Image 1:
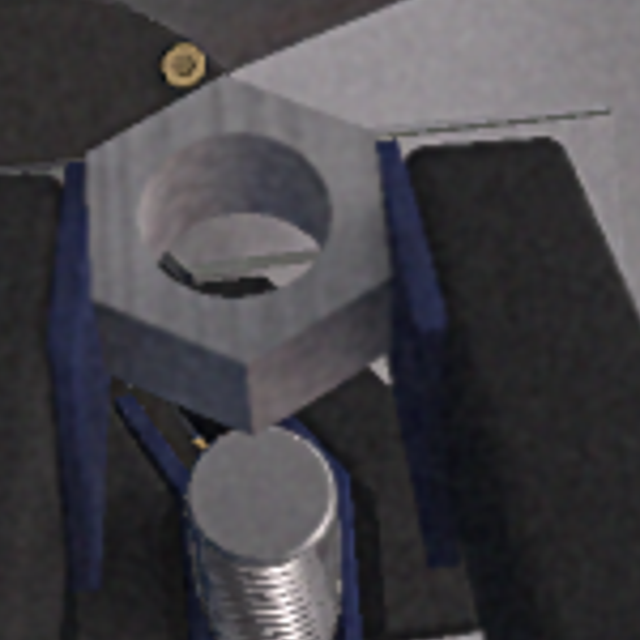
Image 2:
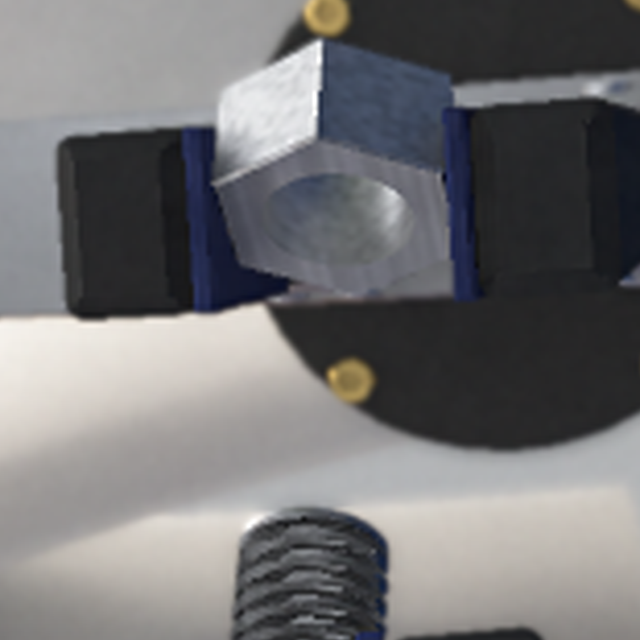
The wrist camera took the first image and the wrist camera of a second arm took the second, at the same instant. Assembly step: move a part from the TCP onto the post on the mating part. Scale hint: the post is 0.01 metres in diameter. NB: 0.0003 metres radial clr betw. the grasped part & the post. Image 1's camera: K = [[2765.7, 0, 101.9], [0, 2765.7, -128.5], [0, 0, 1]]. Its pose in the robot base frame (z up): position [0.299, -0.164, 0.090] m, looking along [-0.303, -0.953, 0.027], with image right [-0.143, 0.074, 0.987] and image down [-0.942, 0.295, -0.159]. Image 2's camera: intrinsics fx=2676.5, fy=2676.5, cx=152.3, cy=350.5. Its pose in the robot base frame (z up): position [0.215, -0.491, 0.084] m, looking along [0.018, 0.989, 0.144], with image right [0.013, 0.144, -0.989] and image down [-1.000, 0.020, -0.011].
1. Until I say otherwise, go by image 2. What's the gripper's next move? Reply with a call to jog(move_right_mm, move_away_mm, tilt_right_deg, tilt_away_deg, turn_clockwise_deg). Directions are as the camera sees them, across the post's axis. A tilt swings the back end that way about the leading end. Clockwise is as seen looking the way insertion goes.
jog(-0.1, 0.0, 0, 1, 0)
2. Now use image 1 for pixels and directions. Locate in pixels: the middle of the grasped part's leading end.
(242, 292)
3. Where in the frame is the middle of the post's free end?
(259, 491)
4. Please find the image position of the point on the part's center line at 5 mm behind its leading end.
(238, 246)
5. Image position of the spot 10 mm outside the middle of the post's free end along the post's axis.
(254, 420)
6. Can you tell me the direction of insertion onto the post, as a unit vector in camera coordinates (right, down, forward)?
[0.08, 0.62, 0.78]
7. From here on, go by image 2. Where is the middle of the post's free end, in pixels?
(314, 543)
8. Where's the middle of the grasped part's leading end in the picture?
(337, 221)
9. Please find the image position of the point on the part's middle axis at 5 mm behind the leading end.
(342, 164)
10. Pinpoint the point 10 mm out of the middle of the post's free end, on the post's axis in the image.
(323, 412)
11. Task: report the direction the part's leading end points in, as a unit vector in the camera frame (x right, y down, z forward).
[-0.10, 0.82, -0.56]
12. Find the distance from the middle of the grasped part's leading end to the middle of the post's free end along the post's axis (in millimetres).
26 mm
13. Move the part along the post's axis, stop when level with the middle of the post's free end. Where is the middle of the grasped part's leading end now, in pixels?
(315, 544)
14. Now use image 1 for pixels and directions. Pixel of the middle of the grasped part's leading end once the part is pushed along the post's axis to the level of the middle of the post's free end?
(259, 492)
